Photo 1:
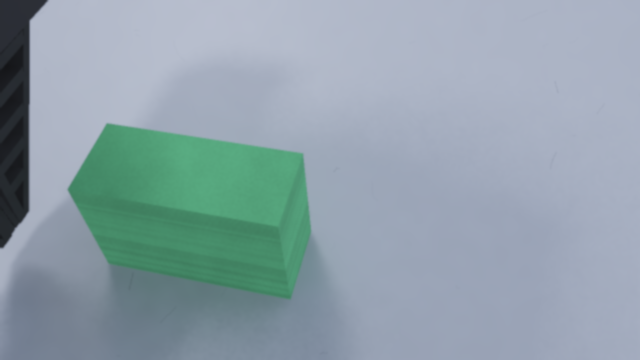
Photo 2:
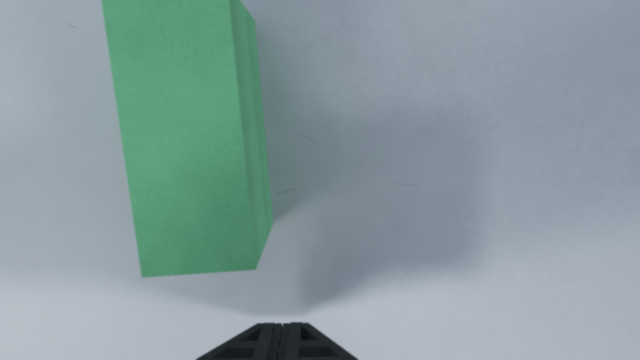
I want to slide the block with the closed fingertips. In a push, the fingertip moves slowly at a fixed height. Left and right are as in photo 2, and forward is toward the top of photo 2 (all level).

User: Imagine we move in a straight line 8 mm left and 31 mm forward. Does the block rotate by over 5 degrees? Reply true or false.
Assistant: false
